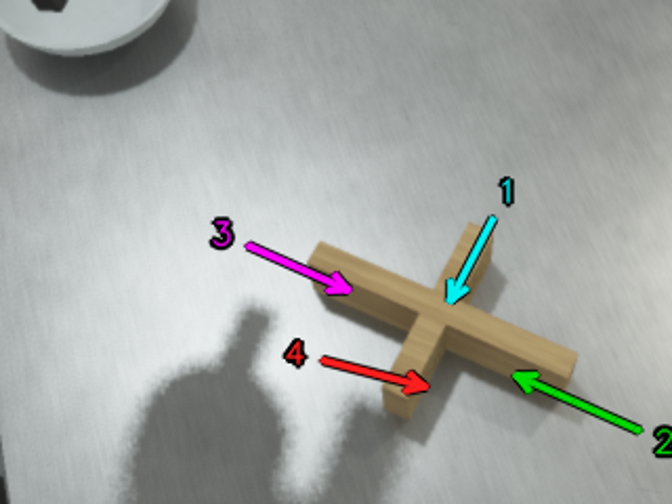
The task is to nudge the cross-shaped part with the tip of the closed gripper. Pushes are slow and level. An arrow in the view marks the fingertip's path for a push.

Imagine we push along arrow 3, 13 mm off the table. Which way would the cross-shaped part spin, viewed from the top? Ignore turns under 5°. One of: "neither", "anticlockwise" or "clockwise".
neither
